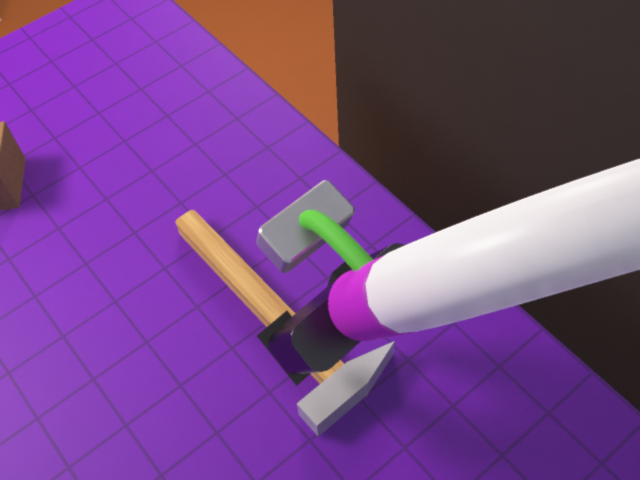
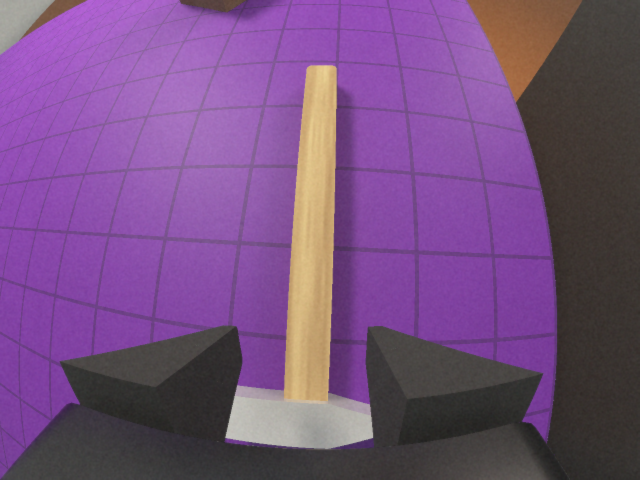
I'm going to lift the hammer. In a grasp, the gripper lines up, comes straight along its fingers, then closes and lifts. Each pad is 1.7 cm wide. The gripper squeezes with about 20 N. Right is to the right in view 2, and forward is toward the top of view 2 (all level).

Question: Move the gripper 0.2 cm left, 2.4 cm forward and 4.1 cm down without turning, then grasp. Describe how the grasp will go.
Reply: The fingers miss it, and close on air.

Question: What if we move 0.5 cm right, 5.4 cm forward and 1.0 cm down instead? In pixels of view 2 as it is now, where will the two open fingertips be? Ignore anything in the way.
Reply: [264, 217] and [371, 215]

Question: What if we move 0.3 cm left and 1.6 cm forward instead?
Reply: [234, 301] and [358, 301]

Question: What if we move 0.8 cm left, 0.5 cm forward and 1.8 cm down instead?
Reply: [234, 328] and [341, 329]
